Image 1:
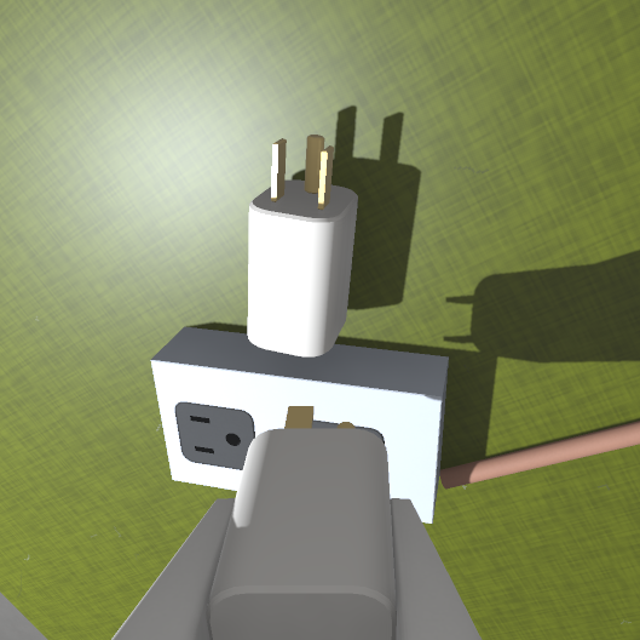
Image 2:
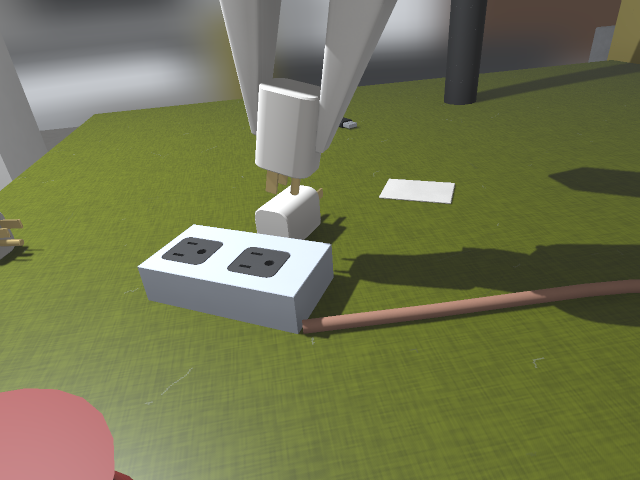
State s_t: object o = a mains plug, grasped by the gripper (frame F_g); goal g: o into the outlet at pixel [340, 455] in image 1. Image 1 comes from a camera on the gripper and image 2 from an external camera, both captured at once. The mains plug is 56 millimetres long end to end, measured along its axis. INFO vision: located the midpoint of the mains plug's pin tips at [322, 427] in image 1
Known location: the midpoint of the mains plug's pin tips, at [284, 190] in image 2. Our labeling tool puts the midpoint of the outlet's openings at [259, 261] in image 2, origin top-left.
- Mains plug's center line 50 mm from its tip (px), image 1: [305, 607]
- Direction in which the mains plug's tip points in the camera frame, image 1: [0.00, -0.43, 0.90]
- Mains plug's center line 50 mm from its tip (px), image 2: [293, 100]
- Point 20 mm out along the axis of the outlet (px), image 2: [254, 227]
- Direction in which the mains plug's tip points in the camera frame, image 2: [-0.13, 0.82, 0.56]
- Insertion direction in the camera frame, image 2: [0.07, 0.87, 0.50]
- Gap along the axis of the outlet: 27 mm
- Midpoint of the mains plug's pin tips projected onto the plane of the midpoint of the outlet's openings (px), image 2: [289, 233]
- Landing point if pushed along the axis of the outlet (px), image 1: [347, 371]

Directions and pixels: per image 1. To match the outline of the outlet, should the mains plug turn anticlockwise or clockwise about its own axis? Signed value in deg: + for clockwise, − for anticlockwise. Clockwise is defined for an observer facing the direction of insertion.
+0.2

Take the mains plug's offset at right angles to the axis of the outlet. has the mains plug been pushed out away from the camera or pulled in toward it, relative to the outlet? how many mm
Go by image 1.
pulled in toward the camera, 31 mm

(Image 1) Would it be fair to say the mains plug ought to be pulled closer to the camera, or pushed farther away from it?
pushed

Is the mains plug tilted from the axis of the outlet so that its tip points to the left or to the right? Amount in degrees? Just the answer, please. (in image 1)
Left, 11.6°

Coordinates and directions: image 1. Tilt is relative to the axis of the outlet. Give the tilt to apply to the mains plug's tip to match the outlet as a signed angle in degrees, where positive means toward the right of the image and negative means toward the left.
+11.6°

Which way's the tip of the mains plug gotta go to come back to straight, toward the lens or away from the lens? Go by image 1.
Toward

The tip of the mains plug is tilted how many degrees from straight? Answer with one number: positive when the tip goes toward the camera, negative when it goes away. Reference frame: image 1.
-4.0°
